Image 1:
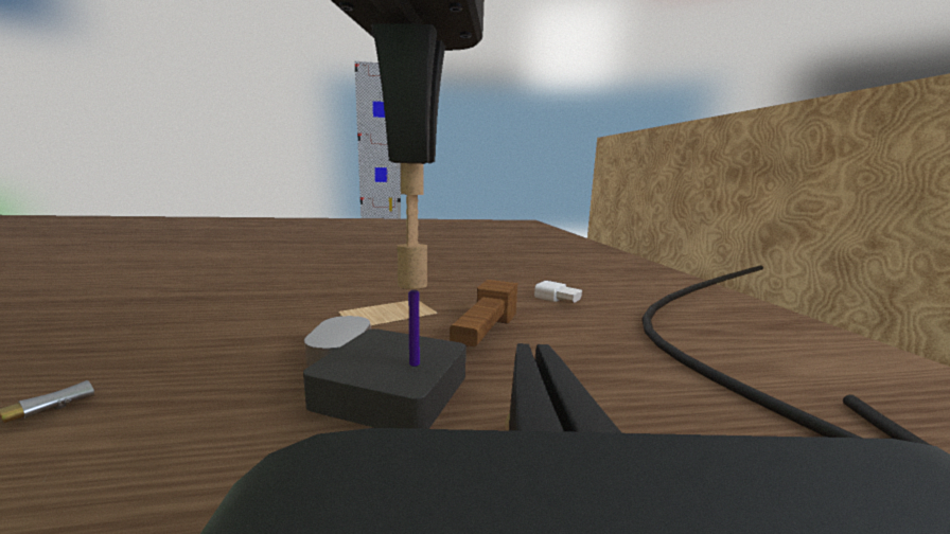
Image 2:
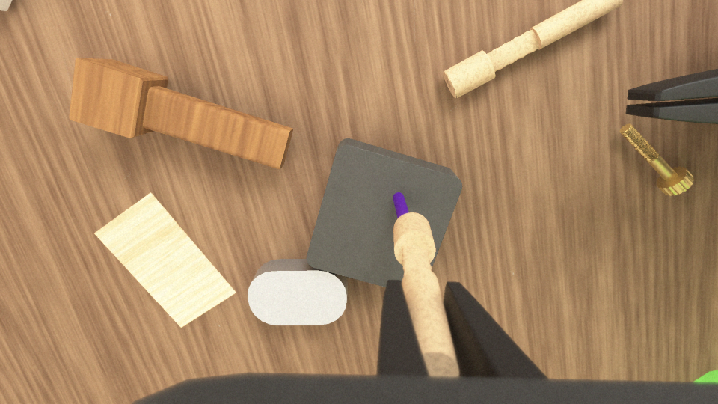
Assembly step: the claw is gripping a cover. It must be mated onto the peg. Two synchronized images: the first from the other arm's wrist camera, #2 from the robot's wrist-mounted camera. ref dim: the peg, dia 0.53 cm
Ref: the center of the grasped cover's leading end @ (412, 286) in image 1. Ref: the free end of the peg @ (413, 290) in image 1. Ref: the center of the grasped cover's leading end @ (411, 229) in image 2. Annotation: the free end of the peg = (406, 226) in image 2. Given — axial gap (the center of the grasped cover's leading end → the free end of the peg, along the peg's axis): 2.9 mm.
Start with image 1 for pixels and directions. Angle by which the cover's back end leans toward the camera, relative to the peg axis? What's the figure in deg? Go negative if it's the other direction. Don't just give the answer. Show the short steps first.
If it were straight, the cover would be seen about 74° from end-on
It's seen about 77° from end-on
Its back end leans 77 - 74 = 3° away from the camera, so its leading end points toward the camera
Answer: -3
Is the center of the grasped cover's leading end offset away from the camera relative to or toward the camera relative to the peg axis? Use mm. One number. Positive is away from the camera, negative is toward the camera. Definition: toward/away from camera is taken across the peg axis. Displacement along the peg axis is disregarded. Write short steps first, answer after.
Image 1: leading end at (412, 286), peg at (413, 290)
Image 2: leading end at (411, 229), peg at (406, 226)
Let g be the gap along the axis, d the offset away from image 1's camera, and s the offset to the right in image 1
s ≈ -0.5 mm
In image 1 it looks 2.3 mm out along the axis: 0.96 g + 0.29 d = 2.3
In image 2 it looks 1.7 mm across the axis (right is positive): -0.99 d + 0.1 s = 1.7
Solving: g = 2.9 mm, d = -1.8 mm
Answer: -1.8
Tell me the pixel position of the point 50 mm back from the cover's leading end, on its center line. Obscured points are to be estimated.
(412, 178)
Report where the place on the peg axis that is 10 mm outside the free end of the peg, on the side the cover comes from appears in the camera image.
(413, 270)
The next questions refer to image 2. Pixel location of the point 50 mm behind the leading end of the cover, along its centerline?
(421, 296)
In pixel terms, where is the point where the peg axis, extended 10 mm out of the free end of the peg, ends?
(408, 235)
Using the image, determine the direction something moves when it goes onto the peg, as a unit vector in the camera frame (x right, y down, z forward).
[0.01, -0.30, 0.95]
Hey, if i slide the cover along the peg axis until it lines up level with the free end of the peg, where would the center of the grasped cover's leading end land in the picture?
(410, 226)
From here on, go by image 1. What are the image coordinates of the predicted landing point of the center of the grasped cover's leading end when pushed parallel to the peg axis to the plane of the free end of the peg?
(412, 291)
